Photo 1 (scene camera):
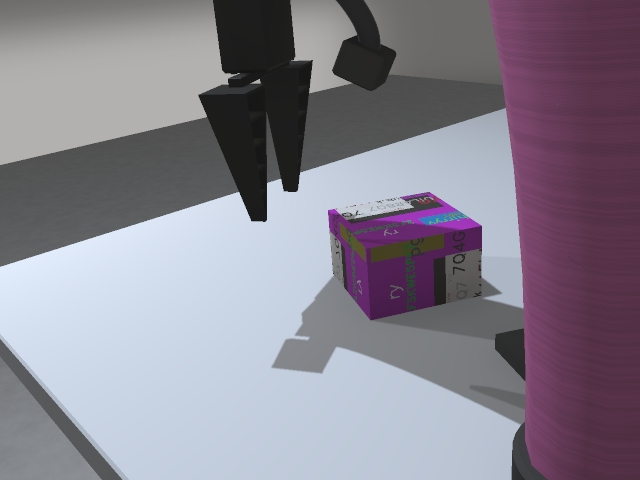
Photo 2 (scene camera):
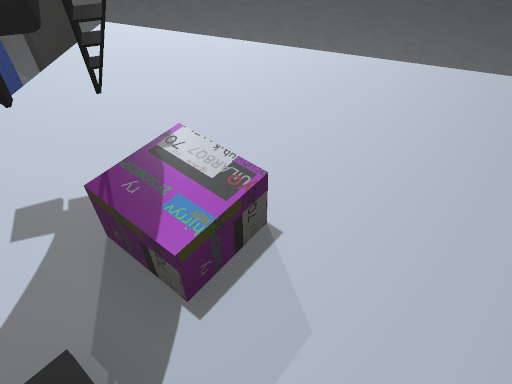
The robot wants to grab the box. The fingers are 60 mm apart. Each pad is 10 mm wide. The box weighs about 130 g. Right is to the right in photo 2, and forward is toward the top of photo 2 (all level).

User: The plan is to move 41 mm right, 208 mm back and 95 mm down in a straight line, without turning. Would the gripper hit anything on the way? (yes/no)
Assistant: yes
